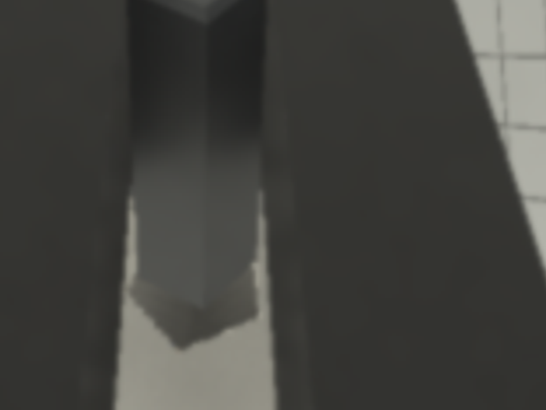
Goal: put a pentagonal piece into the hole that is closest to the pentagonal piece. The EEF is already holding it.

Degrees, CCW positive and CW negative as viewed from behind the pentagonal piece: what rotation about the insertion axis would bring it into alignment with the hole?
-23°
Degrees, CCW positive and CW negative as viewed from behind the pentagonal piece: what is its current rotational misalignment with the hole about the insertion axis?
23°
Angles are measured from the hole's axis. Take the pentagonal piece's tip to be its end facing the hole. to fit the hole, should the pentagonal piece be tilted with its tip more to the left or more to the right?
right
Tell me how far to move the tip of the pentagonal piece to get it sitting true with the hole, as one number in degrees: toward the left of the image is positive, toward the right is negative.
-7°
